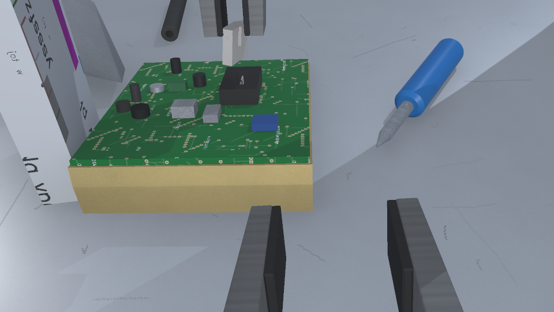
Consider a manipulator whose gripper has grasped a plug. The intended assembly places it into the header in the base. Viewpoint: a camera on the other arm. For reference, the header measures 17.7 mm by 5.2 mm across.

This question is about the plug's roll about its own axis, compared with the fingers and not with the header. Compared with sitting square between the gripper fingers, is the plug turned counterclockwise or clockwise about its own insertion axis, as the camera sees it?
Clockwise

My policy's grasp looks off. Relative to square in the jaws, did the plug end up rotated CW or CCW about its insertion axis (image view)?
CW

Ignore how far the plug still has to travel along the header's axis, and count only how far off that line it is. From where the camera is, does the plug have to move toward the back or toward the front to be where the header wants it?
back

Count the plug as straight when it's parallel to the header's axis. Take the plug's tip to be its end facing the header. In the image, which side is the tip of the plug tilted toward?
Left

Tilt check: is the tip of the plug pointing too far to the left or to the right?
left

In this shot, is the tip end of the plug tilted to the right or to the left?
It's tilted to the left.

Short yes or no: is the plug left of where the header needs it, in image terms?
Yes

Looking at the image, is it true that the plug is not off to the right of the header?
Yes

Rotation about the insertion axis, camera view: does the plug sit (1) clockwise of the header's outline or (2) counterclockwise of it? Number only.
1
